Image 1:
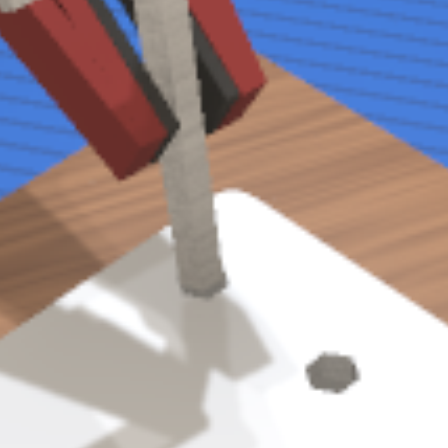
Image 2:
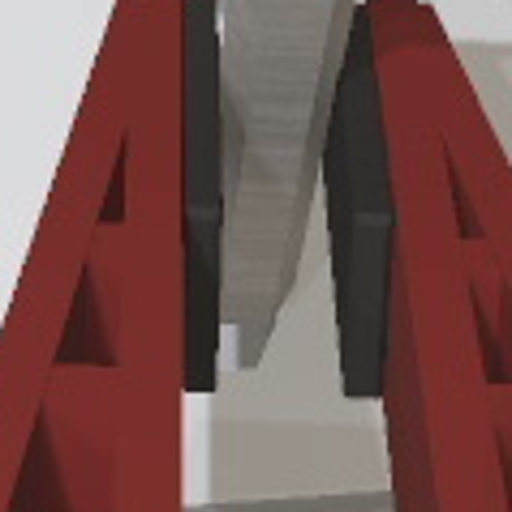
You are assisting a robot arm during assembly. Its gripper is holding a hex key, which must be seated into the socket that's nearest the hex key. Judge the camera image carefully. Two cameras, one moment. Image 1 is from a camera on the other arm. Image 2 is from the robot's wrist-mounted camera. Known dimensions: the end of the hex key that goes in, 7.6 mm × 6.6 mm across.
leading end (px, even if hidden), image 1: (200, 275)
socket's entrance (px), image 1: (203, 280)
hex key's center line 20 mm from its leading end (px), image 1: (186, 173)
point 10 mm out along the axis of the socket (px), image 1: (197, 232)
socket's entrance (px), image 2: (222, 324)
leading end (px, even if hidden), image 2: (243, 284)
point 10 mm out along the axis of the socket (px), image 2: (226, 279)
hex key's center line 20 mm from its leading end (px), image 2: (260, 185)
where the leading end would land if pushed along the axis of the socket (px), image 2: (242, 300)
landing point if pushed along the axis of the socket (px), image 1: (203, 291)
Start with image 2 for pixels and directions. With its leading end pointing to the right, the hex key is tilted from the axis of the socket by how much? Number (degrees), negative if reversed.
-1.1
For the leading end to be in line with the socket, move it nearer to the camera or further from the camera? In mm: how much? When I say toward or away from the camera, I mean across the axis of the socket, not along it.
2.1 mm nearer
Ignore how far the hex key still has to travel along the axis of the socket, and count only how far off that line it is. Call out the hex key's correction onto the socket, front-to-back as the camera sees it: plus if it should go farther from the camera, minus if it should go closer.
-2.1 mm
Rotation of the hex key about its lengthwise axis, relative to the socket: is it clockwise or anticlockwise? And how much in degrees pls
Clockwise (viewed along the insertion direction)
7.0° clockwise
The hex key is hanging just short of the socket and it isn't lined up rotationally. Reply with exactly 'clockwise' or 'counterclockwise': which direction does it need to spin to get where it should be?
counterclockwise
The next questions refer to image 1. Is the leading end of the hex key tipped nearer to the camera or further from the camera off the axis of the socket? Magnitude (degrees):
0.6° further
